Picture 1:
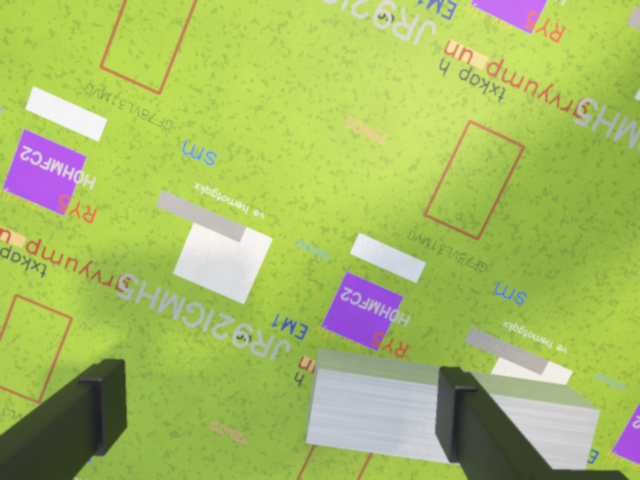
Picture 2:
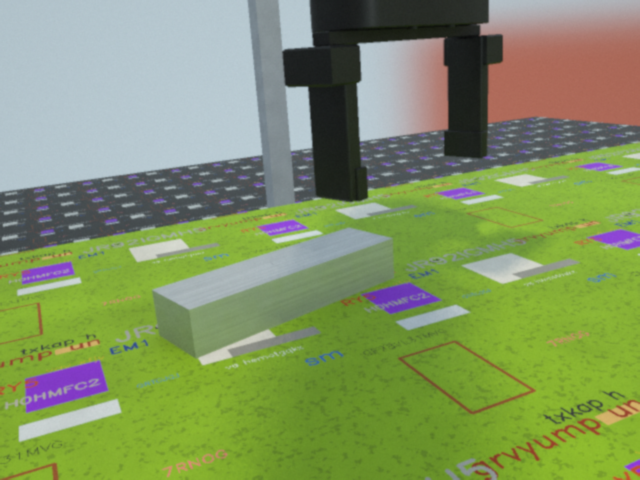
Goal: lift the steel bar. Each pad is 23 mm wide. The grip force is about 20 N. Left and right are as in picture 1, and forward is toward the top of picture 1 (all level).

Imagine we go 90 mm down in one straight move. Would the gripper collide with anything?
Yes
